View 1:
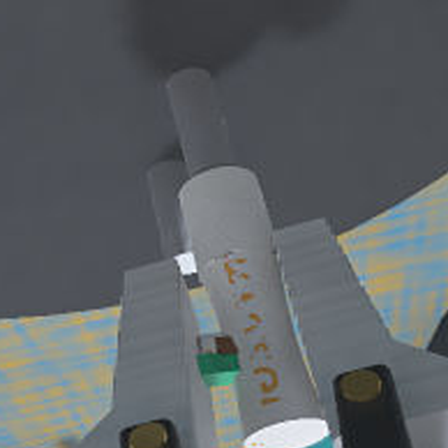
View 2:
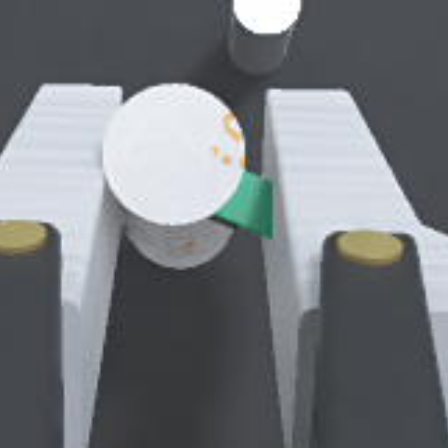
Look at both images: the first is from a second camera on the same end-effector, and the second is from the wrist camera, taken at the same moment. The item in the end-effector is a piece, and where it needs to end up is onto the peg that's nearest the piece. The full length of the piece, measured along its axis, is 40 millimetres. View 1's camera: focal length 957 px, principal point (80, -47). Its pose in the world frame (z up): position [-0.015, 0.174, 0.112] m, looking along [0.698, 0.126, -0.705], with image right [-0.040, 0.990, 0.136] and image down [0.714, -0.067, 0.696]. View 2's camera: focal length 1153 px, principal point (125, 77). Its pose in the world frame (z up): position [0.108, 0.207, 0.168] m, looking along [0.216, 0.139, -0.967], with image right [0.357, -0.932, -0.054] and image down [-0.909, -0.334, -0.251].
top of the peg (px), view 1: (215, 177)
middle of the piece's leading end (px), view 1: (217, 188)
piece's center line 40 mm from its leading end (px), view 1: (286, 435)
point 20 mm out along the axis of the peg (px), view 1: (245, 288)
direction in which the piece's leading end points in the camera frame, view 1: [-0.14, -0.69, 0.71]
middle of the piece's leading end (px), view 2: (179, 212)
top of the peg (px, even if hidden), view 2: (179, 214)
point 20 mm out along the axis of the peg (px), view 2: (178, 189)
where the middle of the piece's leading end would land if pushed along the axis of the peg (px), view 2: (179, 214)
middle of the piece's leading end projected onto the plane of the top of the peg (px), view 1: (215, 177)
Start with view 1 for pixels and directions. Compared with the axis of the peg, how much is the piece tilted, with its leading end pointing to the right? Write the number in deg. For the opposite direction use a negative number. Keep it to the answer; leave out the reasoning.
-0.3
